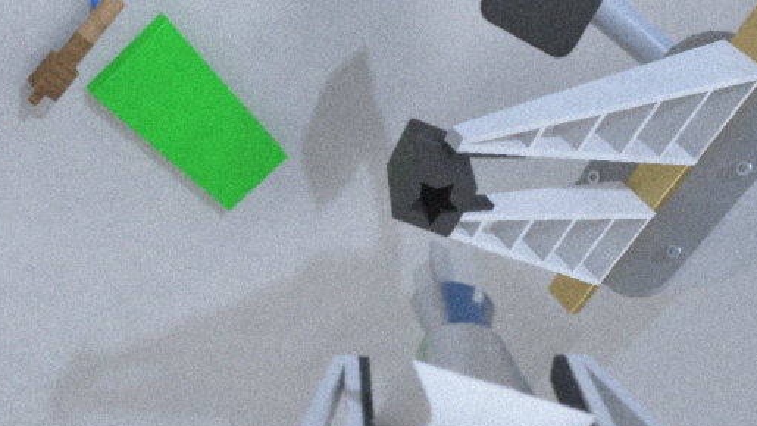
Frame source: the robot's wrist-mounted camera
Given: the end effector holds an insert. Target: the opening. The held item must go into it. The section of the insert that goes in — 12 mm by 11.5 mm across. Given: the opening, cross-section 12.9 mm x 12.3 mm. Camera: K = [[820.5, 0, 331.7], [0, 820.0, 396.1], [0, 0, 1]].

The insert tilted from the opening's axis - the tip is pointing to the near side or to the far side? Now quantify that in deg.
0 degrees
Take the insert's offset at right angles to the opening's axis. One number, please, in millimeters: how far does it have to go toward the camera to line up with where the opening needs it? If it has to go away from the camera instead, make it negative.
-19.3 mm
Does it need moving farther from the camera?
Yes.
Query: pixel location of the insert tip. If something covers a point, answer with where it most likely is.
[445, 263]
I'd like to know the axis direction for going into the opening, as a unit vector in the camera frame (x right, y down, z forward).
[-0.01, -0.71, 0.70]
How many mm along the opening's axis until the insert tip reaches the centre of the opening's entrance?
50.9 mm
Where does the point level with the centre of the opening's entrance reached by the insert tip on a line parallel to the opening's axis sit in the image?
[421, 130]
